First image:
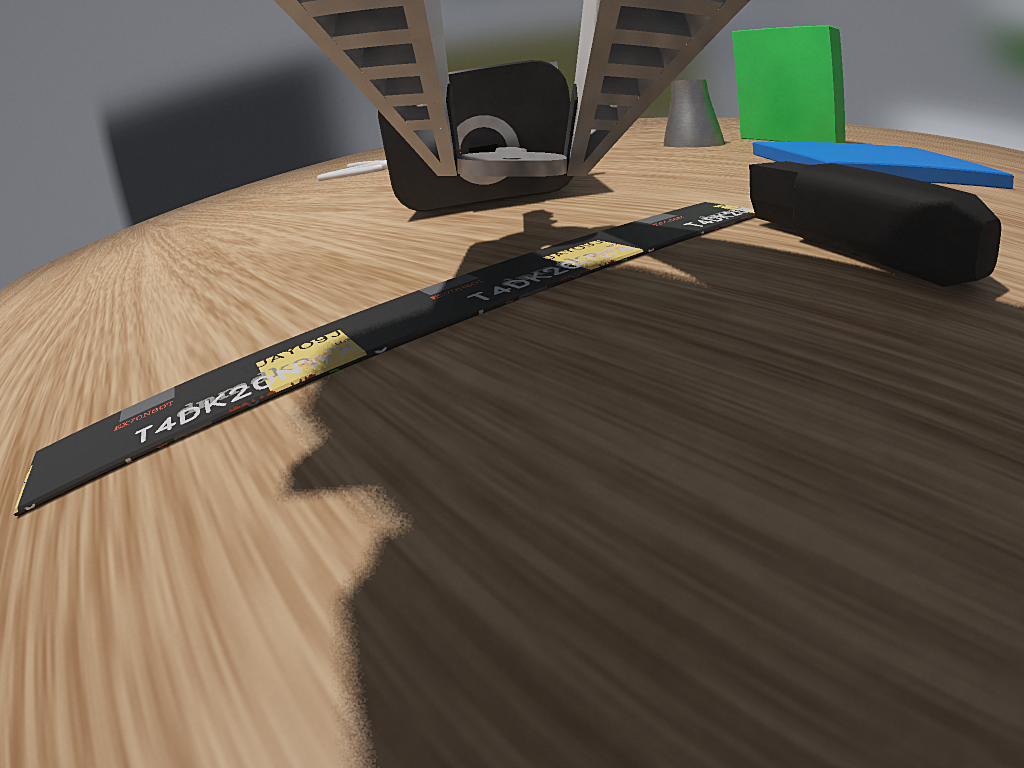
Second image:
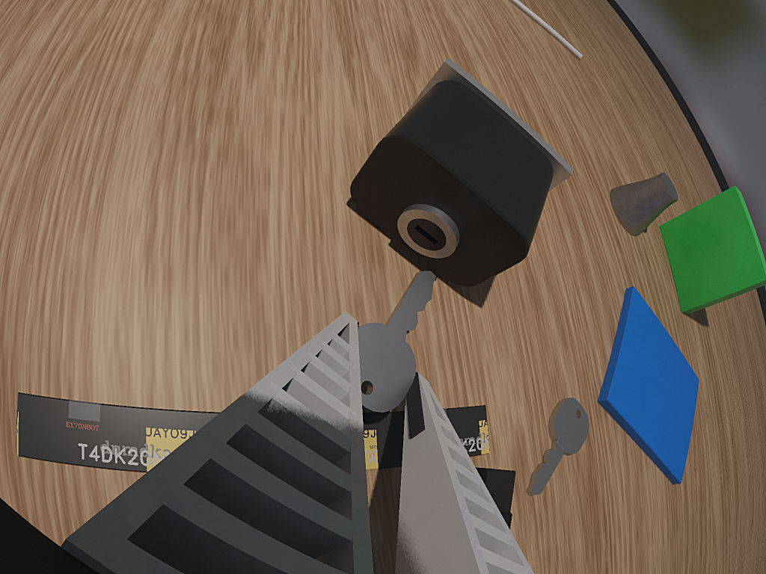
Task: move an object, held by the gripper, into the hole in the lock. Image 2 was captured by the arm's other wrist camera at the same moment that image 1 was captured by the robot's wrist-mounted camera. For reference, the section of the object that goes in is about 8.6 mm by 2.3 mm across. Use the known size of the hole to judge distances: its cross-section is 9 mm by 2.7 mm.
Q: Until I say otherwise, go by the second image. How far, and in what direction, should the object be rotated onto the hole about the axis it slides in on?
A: 8 degrees counterclockwise
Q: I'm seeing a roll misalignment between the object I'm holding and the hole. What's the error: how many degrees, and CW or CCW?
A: 8° CW
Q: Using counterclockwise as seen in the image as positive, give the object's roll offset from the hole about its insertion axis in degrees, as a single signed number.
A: -8
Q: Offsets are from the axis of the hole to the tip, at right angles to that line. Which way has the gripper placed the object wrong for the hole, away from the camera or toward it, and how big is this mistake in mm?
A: Away from the camera, 2.8 mm.
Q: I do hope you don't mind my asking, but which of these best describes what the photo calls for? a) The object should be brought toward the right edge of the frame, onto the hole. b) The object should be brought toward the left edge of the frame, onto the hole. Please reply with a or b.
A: b
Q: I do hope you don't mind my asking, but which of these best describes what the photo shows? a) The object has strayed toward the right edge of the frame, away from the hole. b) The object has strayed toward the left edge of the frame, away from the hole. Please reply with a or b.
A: a
